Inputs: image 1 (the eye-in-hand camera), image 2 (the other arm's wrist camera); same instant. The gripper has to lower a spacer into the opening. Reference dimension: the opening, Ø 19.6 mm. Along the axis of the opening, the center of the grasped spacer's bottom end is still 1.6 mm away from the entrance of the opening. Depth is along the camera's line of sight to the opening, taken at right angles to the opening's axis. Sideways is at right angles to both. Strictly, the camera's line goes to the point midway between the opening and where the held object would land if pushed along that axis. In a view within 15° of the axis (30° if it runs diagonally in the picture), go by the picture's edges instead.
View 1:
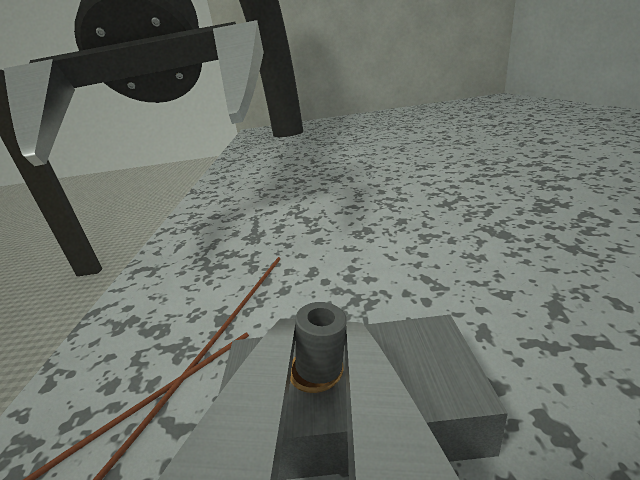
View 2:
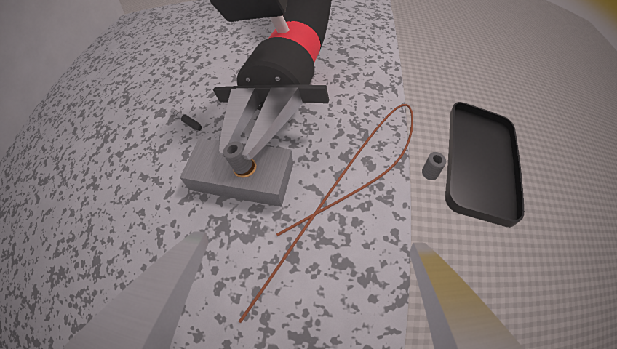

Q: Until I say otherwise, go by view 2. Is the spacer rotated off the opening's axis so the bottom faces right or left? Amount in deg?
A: right, 7 degrees
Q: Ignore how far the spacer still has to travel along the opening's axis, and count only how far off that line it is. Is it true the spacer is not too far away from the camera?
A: No
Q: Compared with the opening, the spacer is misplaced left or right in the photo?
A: Left
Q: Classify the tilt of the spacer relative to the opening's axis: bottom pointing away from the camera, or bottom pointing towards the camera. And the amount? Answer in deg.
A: towards, 6 degrees
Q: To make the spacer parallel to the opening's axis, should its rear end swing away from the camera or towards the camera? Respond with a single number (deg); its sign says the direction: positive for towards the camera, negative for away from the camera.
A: 6
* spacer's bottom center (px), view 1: (318, 364)
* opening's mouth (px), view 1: (315, 367)
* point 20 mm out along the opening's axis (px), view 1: (308, 329)
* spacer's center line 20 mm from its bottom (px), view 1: (320, 325)
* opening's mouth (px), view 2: (244, 166)
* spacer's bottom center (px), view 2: (242, 165)
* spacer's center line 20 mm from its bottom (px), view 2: (234, 152)
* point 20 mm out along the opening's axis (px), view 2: (239, 154)
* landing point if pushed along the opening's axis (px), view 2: (243, 166)
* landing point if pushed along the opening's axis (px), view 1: (319, 366)
